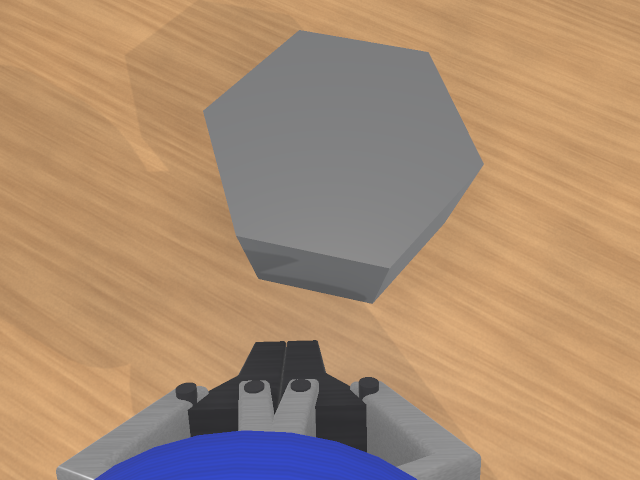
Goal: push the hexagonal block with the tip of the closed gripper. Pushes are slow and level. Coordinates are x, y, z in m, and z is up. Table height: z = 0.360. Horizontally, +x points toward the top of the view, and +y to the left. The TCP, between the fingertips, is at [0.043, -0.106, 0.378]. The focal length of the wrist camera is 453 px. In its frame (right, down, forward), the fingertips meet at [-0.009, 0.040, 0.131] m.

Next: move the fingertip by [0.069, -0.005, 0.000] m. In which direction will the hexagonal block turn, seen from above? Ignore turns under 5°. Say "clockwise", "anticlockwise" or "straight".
clockwise

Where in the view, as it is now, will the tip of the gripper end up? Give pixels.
[308, 167]

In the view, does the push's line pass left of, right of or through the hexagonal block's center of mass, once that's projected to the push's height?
Left of it
